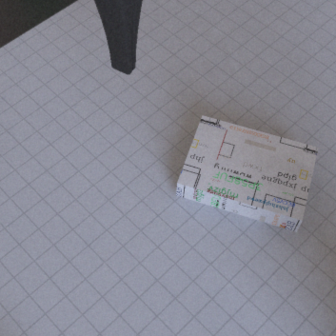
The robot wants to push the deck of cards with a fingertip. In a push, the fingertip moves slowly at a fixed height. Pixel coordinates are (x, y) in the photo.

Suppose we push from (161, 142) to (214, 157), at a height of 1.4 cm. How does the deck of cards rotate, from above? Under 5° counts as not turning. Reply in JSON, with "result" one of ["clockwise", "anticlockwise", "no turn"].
{"result": "no turn"}

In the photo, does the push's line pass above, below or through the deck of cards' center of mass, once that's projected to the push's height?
Through it

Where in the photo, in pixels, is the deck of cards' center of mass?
(247, 171)

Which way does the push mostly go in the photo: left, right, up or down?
right
